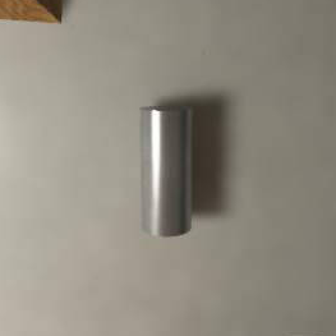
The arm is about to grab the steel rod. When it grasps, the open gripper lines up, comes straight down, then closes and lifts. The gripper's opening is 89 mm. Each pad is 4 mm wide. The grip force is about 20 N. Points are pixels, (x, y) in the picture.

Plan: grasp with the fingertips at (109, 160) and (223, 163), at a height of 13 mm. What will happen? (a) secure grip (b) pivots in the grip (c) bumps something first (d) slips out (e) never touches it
a
